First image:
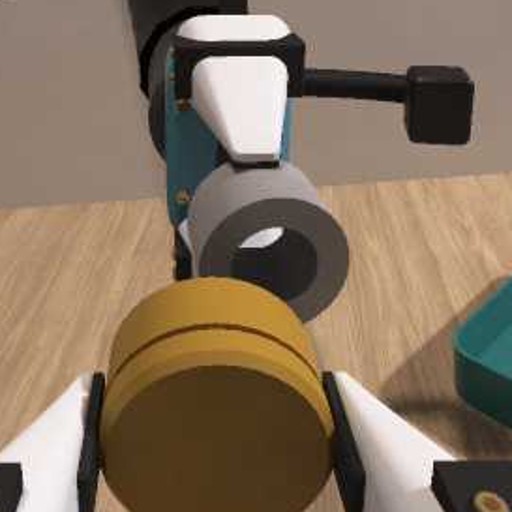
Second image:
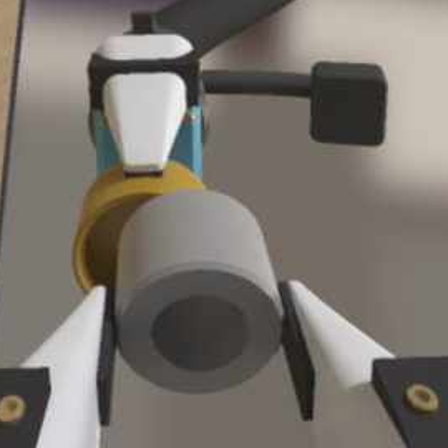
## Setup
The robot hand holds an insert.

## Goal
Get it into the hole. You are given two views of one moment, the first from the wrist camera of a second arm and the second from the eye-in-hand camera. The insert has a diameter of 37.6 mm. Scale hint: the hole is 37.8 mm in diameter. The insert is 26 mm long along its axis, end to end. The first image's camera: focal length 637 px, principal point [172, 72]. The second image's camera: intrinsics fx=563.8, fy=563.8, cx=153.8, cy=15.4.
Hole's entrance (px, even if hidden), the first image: [210, 365]
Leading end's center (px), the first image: [274, 267]
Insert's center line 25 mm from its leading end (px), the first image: [253, 216]
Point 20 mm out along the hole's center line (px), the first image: [206, 308]
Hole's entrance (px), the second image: [146, 259]
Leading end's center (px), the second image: [191, 250]
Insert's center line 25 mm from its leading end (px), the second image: [199, 332]
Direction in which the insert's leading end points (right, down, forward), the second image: [-0.02, -0.32, 0.95]
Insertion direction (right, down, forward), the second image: [0.00, -0.23, 0.97]
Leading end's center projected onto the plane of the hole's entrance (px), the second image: [186, 209]
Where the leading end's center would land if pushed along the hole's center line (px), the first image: [288, 316]
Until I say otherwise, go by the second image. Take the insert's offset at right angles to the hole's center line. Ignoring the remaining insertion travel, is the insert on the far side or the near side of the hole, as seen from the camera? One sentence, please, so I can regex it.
It is on the near side.
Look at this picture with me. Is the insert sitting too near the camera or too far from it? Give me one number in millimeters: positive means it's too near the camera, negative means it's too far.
+16 mm
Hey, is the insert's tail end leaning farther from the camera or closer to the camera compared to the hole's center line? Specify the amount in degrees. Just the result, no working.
Farther, 5.6°
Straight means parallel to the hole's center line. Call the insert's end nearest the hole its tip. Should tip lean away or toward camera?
away
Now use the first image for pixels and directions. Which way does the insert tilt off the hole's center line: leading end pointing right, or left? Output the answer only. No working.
Right
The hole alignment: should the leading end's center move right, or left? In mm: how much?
Left, 18 mm
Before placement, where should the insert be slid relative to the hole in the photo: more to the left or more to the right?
It should be slid more to the left.
